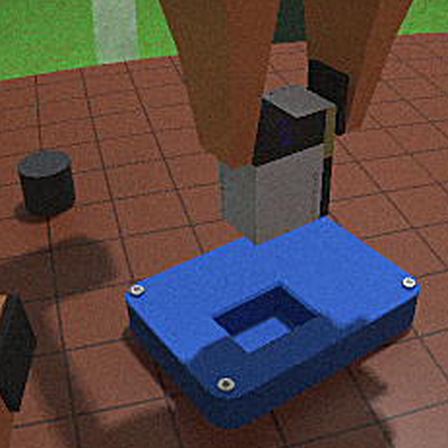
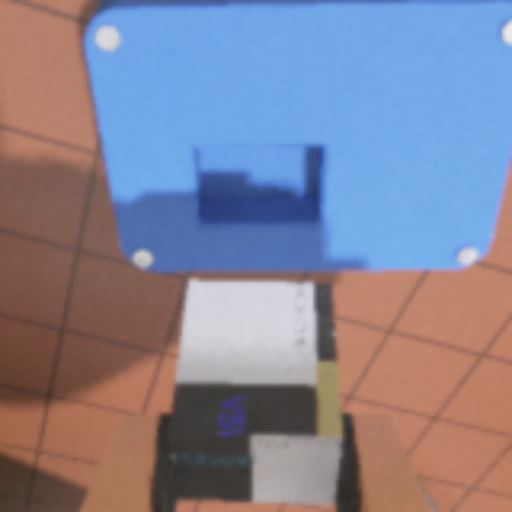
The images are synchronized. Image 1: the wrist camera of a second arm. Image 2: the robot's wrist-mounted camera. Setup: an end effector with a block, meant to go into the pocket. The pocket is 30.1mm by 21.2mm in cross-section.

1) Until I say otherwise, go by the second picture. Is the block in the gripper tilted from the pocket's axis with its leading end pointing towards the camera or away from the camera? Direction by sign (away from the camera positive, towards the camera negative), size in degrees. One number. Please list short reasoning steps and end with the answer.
If it were straight, the block would be seen about 42° from end-on
It's seen about 42° from end-on
Its back end leans 42 - 42 = 0°
=> 0
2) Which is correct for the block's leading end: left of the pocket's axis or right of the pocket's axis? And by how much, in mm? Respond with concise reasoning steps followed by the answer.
Leading end at (260, 317), pocket at (258, 189)
Gap along the axis ≈ 43.1 mm
Pushed straight in, it lands at (262, 199)
Its miss has a component of 4.3 px right
Scale that way ≈ 4.15 px/mm
Offset = 4.3 / 4.15 = 1.0 mm
=> right, 1.0 mm
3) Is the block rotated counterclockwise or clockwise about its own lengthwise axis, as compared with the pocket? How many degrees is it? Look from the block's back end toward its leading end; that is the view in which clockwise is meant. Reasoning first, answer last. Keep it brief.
Across its leading end, its midline runs from (192, 316) to (329, 318)
Matched to the pocket, that would run from (192, 317) to (329, 317)
So it's rolled about 1° clockwise
=> clockwise, 1°
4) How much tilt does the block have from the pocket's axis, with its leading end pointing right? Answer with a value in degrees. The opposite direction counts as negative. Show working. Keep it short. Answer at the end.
Leading end at (260, 317)
30 mm back along its center line: (256, 433)
If it were straight, that would be at (258, 432)
The difference has a component of 1.9 px left
At about 5.75 px/mm, that's 1.9 / 5.75 = 0.3 mm
Its back end leans asin(0.3 / 30) = 1° that way, so its leading end points right
=> 1
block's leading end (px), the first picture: (274, 215)
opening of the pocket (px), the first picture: (264, 315)
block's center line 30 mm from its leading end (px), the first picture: (276, 129)
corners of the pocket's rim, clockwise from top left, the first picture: (212, 315), (279, 283), (317, 314), (248, 350)
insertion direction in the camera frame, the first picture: [-0.02, 0.80, 0.59]
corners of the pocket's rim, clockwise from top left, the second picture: (192, 150), (323, 148), (320, 225), (199, 226)
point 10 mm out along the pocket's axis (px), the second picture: (258, 212)
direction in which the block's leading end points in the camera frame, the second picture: [0.03, -0.71, 0.71]
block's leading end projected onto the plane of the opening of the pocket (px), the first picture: (271, 318)
